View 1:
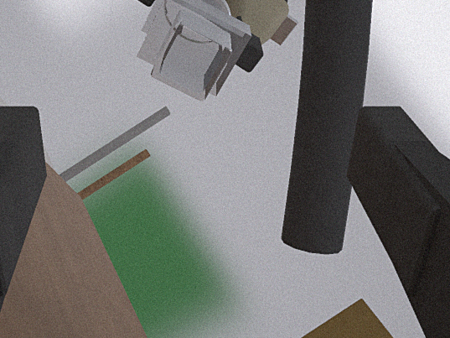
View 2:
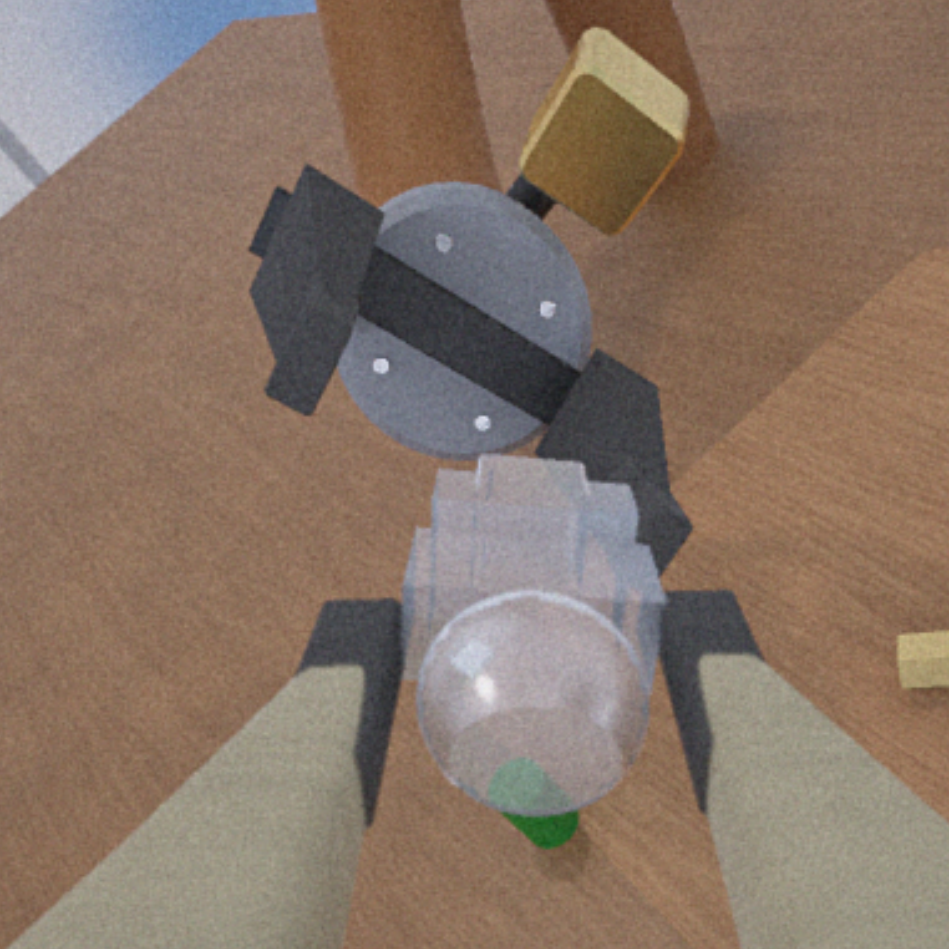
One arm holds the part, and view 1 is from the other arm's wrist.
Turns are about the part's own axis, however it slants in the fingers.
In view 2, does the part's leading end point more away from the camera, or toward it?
Away
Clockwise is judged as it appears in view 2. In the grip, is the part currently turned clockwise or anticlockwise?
Clockwise
